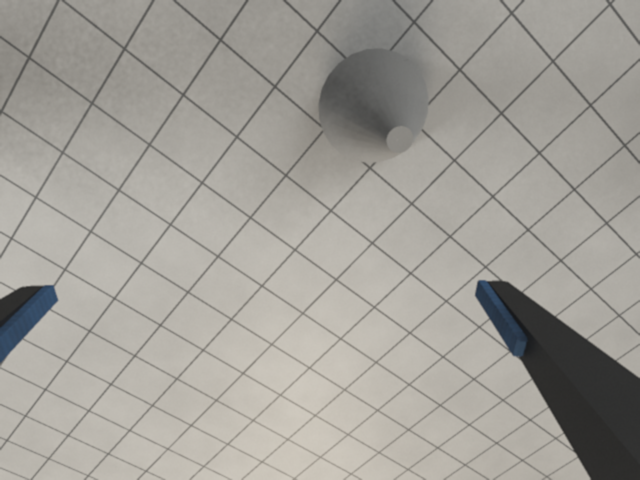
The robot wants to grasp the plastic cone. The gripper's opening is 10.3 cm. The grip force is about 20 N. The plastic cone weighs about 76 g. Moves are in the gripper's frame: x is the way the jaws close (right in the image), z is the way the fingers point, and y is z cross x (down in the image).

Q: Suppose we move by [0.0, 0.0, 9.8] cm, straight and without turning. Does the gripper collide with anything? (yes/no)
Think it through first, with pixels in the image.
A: Path of the gripper's tip: [268, 289] to [286, 172]
Height above the table: 15.0 cm to 5.3 cm
Nothing is in the way.
Answer: no

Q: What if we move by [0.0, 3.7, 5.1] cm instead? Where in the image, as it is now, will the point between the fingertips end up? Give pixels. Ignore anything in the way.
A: [284, 298]

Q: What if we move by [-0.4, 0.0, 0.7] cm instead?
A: [256, 275]

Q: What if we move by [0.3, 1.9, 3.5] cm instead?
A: [289, 281]

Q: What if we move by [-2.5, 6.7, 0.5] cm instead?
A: [203, 457]
